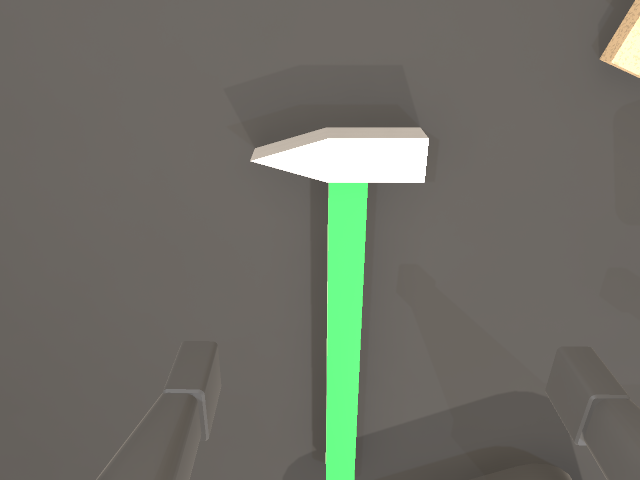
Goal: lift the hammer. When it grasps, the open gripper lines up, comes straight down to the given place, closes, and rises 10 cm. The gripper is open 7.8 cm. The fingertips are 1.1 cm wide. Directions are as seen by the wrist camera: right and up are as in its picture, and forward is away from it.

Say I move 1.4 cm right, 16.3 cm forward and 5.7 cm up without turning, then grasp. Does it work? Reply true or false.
true
